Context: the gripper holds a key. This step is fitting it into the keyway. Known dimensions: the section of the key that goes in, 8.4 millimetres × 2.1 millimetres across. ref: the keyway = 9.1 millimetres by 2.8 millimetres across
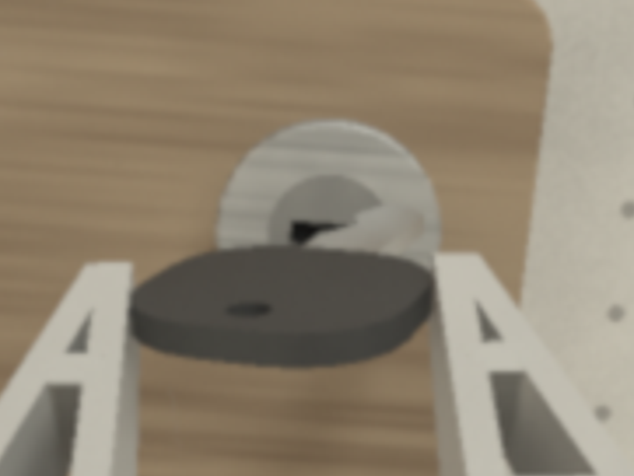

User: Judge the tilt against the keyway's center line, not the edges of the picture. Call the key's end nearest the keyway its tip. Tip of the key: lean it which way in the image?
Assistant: Left
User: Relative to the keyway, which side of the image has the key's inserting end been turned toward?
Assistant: Right
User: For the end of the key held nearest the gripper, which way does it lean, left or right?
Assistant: left
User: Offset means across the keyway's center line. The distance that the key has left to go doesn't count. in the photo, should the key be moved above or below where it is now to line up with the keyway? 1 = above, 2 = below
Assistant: 2
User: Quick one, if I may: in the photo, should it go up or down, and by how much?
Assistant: Down, 4.2 mm
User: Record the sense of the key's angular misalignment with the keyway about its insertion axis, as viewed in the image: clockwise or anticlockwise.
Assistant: anticlockwise
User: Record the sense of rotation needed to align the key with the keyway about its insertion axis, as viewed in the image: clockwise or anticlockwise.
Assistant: clockwise
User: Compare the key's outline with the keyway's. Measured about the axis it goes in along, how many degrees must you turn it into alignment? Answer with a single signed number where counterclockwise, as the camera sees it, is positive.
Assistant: -6 degrees
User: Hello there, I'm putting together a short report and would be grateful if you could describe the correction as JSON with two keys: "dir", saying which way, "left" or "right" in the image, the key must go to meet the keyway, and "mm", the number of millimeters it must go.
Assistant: {"dir": "left", "mm": 7.1}
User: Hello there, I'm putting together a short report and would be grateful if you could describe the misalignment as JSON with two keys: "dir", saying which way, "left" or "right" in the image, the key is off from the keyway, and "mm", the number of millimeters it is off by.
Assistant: {"dir": "right", "mm": 7.1}
